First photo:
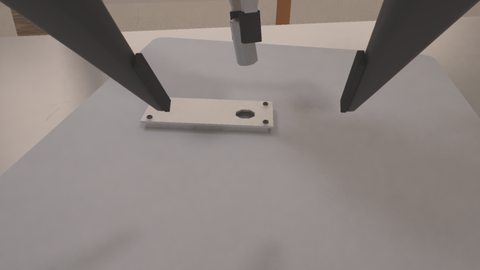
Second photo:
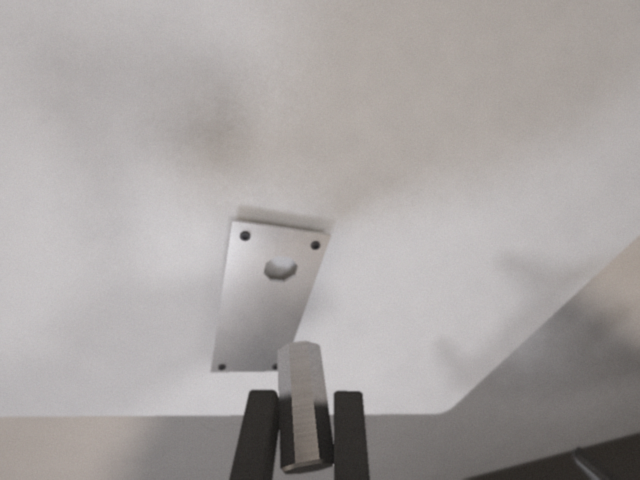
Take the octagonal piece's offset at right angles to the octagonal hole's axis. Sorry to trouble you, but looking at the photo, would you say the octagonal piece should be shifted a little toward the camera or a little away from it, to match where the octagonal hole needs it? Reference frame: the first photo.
away

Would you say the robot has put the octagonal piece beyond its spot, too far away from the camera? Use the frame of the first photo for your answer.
No

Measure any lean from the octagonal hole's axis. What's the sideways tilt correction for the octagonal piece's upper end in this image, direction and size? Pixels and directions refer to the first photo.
Right, 11°

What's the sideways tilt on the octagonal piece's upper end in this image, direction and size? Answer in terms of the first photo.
Left, 11°

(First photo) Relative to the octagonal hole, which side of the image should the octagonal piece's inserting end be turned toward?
Left
